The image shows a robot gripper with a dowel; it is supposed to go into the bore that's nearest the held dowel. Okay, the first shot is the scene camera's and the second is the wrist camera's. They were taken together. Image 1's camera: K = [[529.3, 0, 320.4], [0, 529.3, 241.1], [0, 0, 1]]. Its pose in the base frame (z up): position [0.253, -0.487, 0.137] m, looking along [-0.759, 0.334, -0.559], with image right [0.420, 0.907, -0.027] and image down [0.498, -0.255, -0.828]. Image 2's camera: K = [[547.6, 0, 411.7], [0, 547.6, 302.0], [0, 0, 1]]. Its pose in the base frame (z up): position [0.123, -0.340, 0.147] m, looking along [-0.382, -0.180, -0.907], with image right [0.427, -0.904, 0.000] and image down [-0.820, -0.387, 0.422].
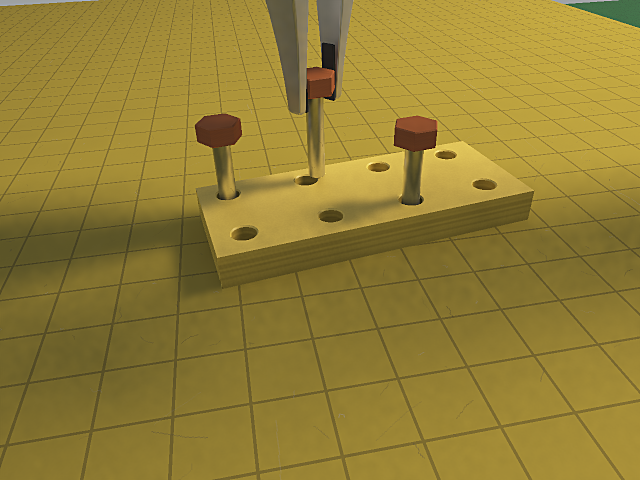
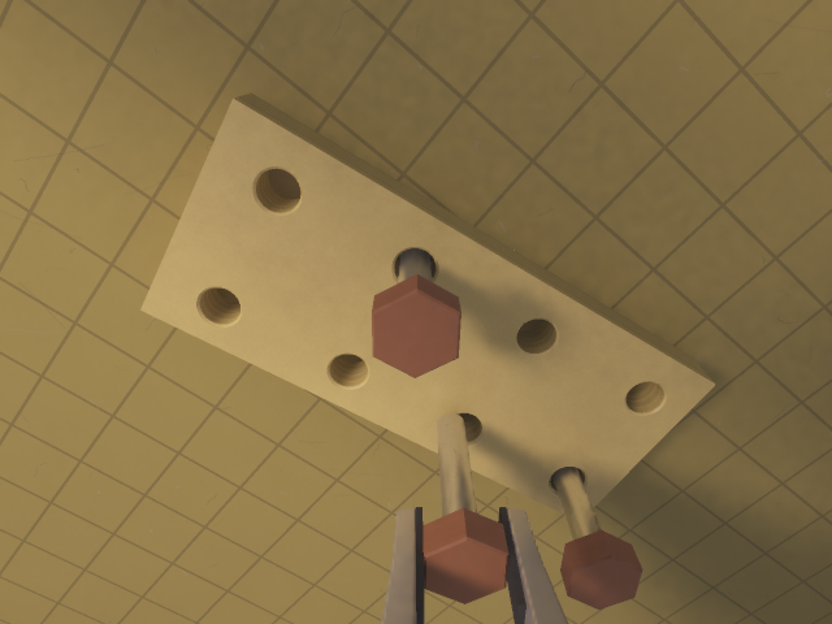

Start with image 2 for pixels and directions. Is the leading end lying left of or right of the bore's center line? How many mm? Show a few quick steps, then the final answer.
Leading end at (450, 423), bore at (464, 429)
Gap along the axis ≈ 1.7 mm
Pushed straight in, it lands at (450, 419)
Its miss has a component of 12.7 px left
Scale that way ≈ 3.39 px/mm
Offset = 12.7 / 3.39 = 3.7 mm
Answer: left, 3.7 mm
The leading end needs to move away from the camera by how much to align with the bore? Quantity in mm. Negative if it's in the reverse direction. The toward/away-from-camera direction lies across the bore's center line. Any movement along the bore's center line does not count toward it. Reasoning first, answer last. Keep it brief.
Image 2: leading end at (450, 423), bore at (464, 429)
Image 1: leading end at (316, 175), bore at (305, 179)
Let g be the gap along the axis, d the offset away from image 2's camera, and s the offset to the right in image 2
s ≈ -3.7 mm
In image 2 it looks -2.2 mm out along the axis: 0.62 g + 0.78 d + 0.01 s = -2.2
In image 1 it looks 1.8 mm out along the axis: 0.89 g + 0.26 d - 0.38 s = 1.8
Solving: g = 1.6 mm, d = -4.1 mm
Answer: +4.1
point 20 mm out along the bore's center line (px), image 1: (304, 141)
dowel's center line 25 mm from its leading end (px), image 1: (315, 127)
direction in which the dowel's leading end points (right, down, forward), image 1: [0.03, 0.83, 0.56]
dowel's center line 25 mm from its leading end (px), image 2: (456, 485)
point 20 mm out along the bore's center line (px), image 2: (470, 477)
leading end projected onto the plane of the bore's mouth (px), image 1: (317, 178)
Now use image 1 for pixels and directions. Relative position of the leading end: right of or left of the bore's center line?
right
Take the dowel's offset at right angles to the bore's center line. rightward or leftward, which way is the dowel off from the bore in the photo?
rightward
